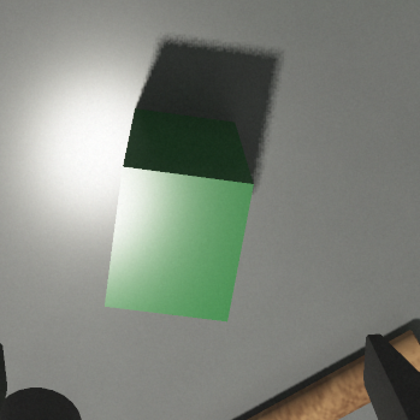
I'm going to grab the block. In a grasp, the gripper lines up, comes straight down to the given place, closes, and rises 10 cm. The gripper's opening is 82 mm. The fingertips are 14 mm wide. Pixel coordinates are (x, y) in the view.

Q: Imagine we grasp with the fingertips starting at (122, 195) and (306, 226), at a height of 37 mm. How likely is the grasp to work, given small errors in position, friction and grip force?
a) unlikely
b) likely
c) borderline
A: c
